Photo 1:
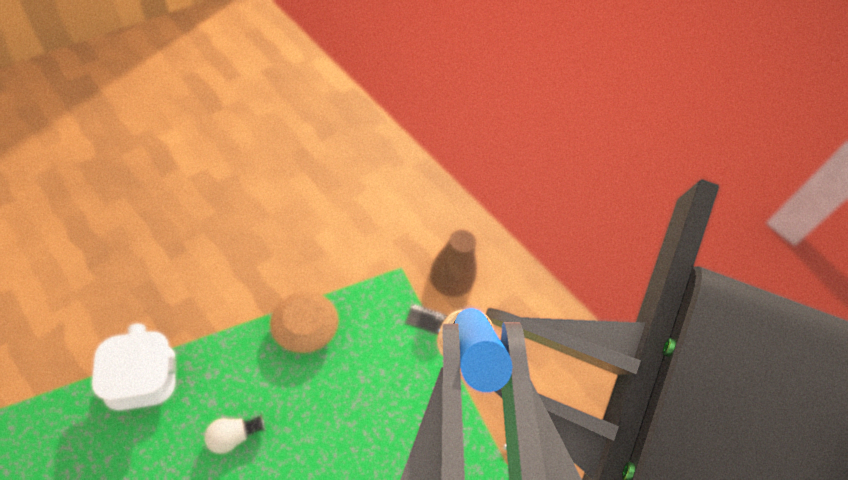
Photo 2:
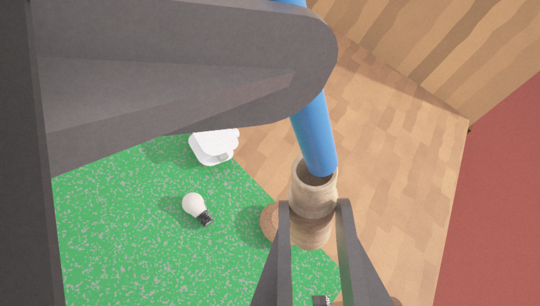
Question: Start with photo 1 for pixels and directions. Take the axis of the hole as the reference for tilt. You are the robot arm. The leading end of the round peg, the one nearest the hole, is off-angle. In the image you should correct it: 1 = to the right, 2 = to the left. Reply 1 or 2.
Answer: 2
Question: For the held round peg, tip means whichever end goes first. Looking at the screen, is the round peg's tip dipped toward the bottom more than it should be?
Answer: No
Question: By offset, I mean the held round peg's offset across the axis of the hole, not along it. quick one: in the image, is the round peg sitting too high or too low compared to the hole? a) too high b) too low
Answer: a
